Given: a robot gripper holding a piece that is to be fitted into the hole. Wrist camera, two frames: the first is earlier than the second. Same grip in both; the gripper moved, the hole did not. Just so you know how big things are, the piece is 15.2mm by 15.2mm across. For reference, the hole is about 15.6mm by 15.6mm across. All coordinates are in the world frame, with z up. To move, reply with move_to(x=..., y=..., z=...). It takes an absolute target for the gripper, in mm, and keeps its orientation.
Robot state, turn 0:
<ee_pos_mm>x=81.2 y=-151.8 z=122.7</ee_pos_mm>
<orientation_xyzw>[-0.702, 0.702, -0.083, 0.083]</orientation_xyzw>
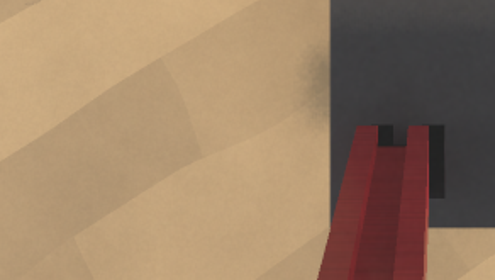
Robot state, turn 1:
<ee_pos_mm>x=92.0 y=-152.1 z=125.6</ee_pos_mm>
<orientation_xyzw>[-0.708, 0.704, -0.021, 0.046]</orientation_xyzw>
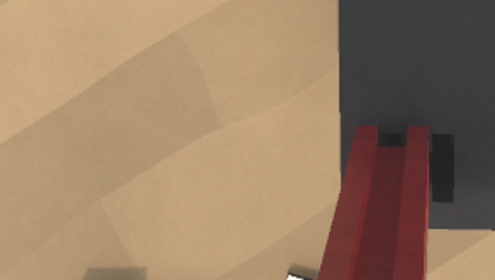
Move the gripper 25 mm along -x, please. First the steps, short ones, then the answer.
Now at x=92.0 y=-152.1 z=125.6
Move by x=-25.0 y=0.0 z=0.0
x: 92.0 - 25.0 = 67.0
y: -152.1 + 0.0 = -152.1
z: 125.6 + 0.0 = 125.6
=> move_to(x=67.0, y=-152.1, z=125.6)
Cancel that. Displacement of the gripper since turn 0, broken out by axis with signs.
x=10.8 y=-0.3 z=2.9
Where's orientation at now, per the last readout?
[-0.708, 0.704, -0.021, 0.046]
